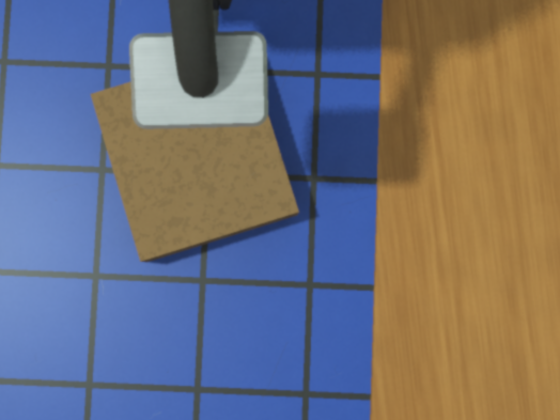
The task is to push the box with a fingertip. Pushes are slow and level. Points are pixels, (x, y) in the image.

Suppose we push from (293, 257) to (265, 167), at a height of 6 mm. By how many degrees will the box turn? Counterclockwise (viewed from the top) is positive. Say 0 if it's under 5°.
19
